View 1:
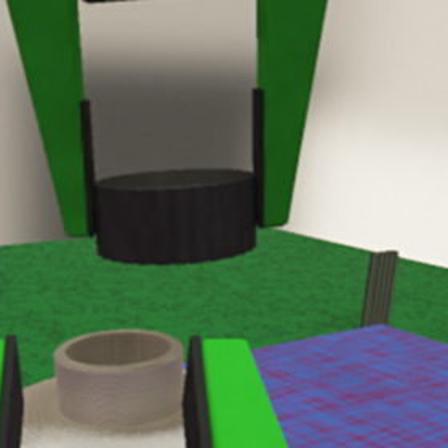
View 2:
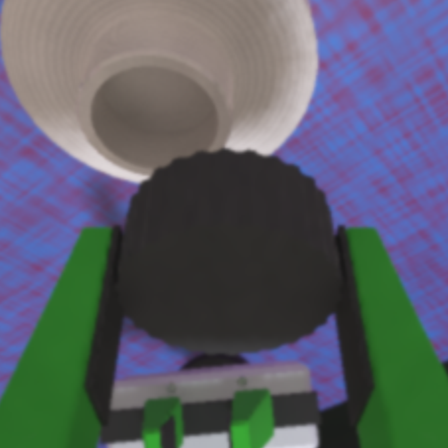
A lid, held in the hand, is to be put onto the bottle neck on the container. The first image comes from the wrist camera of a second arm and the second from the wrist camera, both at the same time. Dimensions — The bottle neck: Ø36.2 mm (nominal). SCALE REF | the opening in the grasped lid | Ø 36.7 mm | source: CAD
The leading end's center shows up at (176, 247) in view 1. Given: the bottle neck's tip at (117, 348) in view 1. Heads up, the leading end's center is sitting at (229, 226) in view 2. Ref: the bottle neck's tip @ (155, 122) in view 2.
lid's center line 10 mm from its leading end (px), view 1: (174, 209)
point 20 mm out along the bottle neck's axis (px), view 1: (113, 278)
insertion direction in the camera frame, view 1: [0.07, 0.95, 0.31]
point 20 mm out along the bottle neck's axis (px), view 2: (146, 181)
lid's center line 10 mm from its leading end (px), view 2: (229, 264)
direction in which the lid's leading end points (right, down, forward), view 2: [0.00, -0.75, 0.66]
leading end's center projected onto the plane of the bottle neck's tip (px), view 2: (229, 137)
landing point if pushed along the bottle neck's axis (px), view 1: (180, 350)

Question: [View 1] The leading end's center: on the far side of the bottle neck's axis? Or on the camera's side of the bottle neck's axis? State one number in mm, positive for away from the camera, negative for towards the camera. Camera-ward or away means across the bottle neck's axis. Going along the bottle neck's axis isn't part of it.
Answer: -5.1

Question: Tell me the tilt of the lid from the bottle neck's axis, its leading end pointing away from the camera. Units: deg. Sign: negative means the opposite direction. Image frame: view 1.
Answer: 0

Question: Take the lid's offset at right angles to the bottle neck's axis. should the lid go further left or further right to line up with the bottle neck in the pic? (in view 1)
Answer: further left

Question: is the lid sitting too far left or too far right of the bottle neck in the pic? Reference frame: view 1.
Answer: too far right

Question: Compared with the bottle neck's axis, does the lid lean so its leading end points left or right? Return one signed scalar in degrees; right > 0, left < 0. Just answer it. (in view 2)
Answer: 0

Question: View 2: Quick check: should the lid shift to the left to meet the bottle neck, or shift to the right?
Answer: It should shift to the left.
